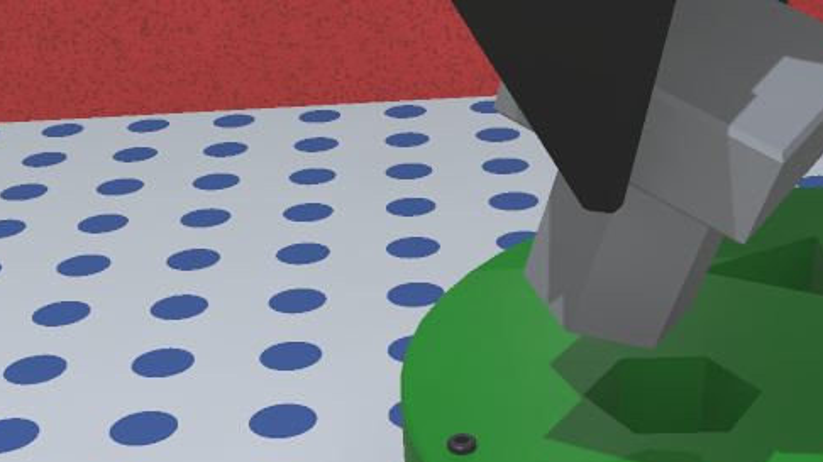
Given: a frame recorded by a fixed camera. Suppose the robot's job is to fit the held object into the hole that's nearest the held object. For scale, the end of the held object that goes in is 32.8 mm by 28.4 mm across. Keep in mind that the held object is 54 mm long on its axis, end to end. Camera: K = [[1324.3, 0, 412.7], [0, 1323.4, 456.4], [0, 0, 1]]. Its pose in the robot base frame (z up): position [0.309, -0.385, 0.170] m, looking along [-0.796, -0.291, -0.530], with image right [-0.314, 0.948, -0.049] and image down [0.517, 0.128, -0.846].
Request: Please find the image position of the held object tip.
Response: (607, 290)
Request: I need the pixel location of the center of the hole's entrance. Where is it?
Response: (672, 393)
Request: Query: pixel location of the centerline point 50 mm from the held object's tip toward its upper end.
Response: (701, 56)
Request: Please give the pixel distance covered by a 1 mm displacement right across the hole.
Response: 5.3
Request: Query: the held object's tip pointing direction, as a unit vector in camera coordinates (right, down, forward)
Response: [-0.20, 0.67, 0.72]
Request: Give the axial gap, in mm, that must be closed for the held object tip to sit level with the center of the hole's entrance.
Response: 18.3 mm
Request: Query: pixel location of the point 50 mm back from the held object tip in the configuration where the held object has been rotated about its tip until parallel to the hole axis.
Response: (615, 19)
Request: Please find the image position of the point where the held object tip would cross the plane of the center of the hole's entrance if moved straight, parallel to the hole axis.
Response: (604, 375)
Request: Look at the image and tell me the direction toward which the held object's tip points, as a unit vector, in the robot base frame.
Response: [-0.17, -0.31, -0.94]
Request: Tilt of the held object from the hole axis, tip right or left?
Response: Left
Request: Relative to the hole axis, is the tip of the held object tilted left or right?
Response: Left
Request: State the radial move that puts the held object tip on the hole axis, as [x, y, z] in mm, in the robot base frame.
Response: [3.9, 13.8, 0.0]
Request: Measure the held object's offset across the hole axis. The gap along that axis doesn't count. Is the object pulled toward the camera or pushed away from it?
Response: pushed
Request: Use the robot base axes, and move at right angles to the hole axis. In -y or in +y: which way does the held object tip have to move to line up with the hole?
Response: +y
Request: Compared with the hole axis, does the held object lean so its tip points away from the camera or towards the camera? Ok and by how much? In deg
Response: Away, 12.8 degrees
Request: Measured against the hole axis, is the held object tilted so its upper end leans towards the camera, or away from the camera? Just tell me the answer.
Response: Towards
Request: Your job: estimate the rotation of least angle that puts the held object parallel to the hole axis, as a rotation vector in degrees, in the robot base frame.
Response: [18, -10, 0]
